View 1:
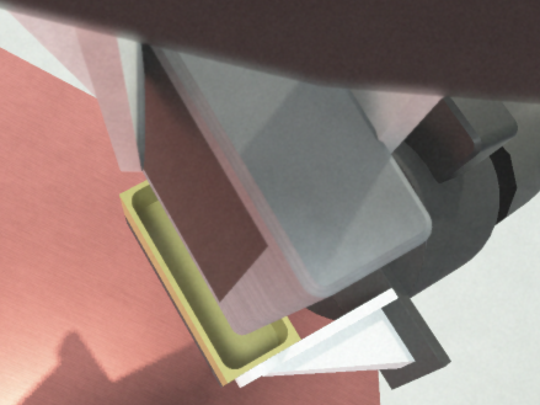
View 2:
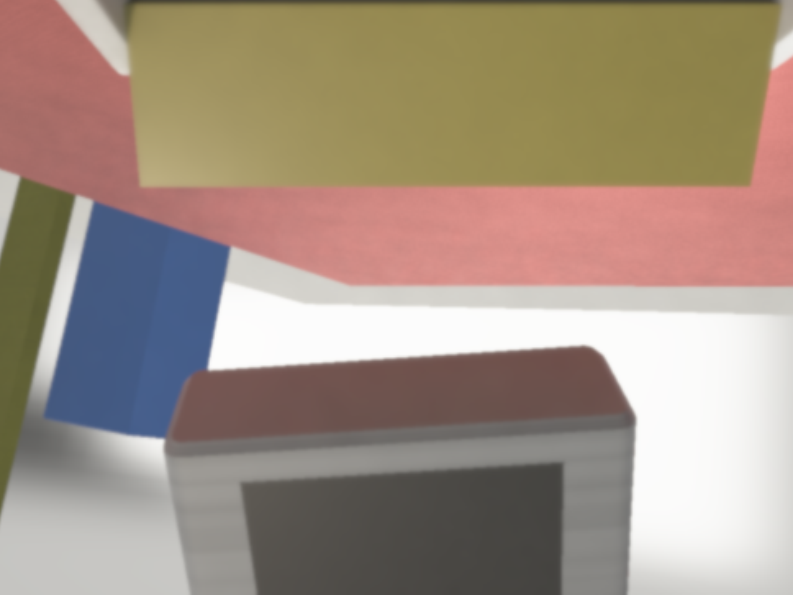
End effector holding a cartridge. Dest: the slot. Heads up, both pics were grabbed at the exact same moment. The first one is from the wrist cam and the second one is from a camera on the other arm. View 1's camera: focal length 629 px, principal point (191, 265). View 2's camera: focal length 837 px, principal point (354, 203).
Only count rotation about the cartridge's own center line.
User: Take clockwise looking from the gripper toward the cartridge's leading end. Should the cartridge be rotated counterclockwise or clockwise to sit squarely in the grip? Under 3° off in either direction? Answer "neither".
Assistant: clockwise
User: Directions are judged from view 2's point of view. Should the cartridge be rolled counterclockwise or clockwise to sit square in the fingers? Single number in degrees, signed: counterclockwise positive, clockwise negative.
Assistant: +29
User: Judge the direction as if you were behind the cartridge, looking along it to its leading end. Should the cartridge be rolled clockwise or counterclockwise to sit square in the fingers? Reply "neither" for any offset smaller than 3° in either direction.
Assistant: clockwise
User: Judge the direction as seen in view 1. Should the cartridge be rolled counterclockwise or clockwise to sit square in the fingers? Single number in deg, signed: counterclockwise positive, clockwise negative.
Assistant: -29
